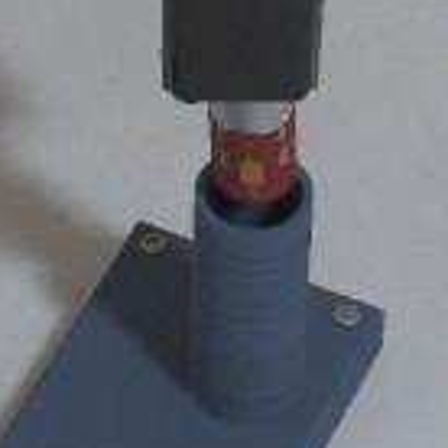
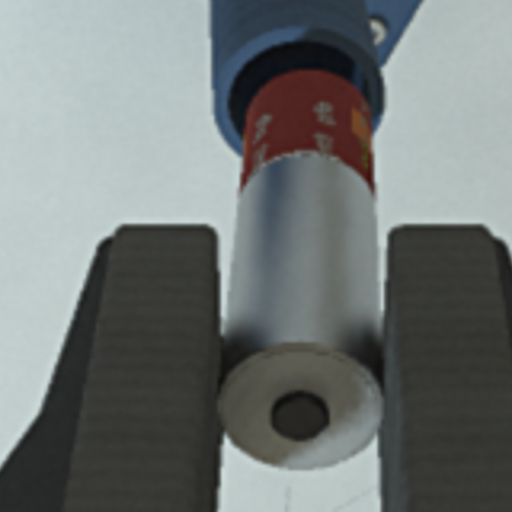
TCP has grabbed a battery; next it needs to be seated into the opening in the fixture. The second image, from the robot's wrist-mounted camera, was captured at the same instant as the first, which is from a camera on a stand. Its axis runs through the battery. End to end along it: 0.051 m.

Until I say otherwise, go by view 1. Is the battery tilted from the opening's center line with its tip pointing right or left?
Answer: Right
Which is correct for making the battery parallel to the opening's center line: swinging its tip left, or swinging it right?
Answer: Left
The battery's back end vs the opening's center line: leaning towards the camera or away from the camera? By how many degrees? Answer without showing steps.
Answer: Towards, 5°
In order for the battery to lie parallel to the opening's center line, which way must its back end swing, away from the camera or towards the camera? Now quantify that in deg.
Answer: Away, 5°
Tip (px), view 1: (255, 169)
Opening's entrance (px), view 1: (254, 191)
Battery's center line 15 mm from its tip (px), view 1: (251, 113)
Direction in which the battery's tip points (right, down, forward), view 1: [0.04, 0.45, 0.89]
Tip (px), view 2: (309, 124)
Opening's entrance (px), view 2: (299, 102)
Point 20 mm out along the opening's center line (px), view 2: (312, 204)
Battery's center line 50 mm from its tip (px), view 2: (300, 411)
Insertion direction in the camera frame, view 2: [0.01, -0.50, 0.86]
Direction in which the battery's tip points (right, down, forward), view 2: [0.10, -0.44, 0.89]
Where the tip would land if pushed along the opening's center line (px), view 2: (306, 103)
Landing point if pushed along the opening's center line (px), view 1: (254, 188)
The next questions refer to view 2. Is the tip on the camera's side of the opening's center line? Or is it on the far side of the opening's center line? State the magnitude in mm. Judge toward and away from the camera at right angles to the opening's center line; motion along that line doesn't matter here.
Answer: 0 mm
